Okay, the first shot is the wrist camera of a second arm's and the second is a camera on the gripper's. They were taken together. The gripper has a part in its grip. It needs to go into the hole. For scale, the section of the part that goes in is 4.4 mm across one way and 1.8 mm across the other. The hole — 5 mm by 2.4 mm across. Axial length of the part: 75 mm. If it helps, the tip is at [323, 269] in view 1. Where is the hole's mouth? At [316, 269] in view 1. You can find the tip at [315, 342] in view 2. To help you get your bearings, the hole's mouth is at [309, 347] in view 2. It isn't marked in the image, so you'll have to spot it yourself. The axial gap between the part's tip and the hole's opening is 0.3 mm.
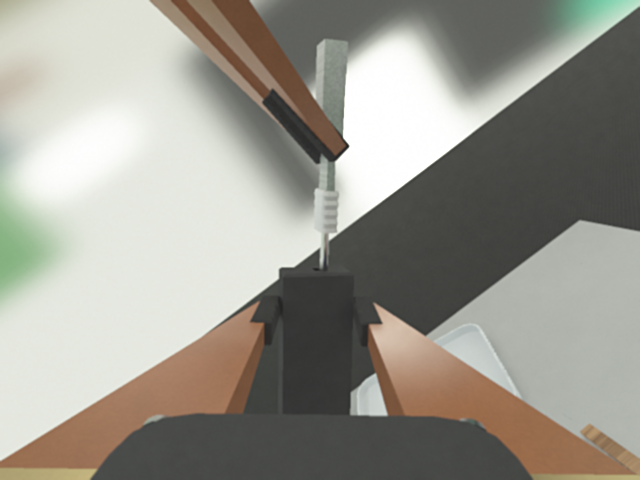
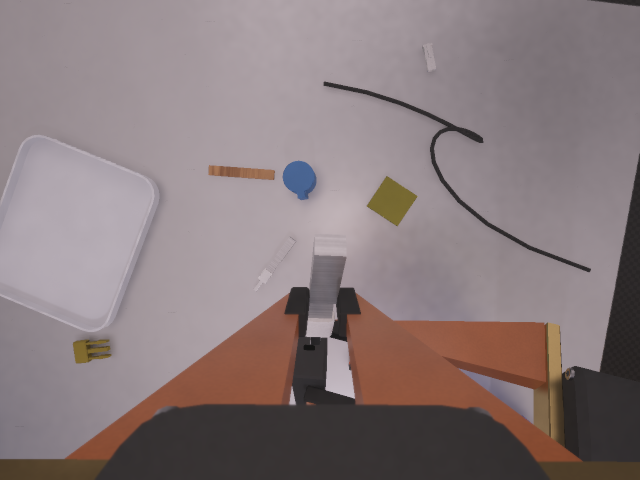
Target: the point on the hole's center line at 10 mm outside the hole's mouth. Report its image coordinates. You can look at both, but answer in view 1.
[316, 241]
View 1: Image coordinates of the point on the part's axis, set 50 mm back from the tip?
[329, 123]
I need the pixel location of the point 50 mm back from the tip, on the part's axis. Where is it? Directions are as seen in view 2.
[323, 286]
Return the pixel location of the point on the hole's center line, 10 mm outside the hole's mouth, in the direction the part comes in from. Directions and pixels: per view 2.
[308, 338]
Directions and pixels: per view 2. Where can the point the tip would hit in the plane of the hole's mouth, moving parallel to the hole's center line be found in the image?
[315, 343]
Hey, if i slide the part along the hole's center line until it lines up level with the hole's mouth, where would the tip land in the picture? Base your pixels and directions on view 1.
[323, 270]
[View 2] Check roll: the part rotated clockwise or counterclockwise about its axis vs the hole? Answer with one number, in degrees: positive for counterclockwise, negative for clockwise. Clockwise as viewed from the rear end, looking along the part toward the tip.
3.9
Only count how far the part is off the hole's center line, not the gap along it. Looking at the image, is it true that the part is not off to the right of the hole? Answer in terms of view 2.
No
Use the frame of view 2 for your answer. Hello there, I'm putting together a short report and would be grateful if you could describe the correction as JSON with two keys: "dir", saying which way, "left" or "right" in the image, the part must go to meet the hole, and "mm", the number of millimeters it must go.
{"dir": "left", "mm": 2.5}
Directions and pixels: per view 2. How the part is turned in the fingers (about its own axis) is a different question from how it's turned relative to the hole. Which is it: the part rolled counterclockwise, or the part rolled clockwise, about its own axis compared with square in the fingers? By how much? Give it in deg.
0.0°
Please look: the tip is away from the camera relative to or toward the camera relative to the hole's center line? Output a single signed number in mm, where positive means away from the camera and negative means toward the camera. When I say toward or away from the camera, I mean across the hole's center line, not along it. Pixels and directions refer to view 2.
1.9
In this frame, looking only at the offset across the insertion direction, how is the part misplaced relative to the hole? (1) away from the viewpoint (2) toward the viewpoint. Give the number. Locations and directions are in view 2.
1
